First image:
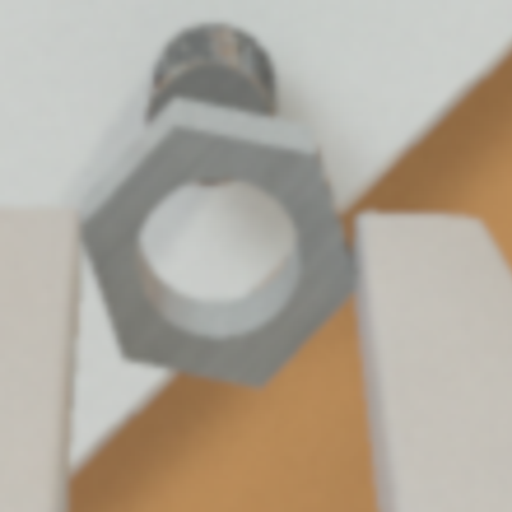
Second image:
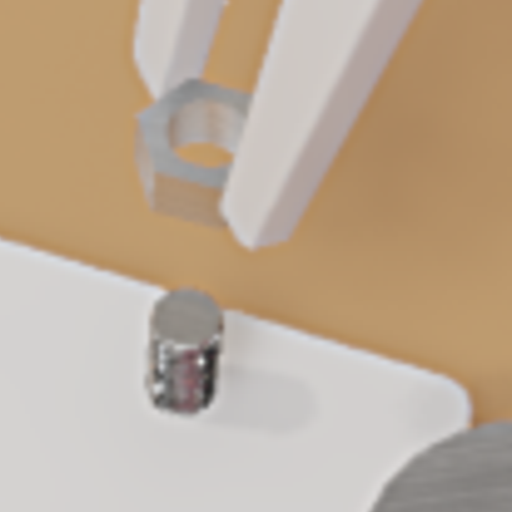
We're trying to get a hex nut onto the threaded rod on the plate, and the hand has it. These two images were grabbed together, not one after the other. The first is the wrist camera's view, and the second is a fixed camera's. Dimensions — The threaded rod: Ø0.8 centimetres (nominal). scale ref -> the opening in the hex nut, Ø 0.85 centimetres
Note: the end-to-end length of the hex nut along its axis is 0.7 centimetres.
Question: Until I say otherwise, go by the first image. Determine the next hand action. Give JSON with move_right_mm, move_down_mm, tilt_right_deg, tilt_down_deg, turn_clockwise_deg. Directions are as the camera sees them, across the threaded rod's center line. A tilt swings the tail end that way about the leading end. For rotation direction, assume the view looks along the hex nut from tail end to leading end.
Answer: {"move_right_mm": -0.9, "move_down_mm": -0.8, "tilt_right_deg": -2, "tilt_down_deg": -2, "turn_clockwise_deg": 0}
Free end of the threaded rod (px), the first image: [210, 123]
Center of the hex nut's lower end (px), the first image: [217, 225]
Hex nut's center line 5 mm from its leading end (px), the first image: [218, 249]
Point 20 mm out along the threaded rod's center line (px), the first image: [202, 192]
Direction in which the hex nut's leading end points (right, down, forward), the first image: [0.01, -0.26, 0.97]
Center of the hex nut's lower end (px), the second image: [203, 174]
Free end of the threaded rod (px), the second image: [187, 316]
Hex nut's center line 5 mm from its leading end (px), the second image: [206, 144]
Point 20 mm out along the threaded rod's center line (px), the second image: [197, 210]
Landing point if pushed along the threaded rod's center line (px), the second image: [190, 307]
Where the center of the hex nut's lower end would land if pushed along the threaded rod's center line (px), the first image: [224, 136]
